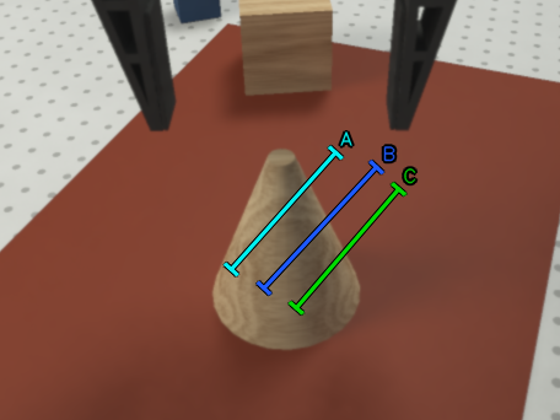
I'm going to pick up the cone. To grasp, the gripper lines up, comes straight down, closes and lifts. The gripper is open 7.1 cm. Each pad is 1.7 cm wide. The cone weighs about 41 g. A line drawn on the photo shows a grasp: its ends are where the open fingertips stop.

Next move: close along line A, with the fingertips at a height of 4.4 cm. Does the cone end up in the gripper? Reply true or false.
true
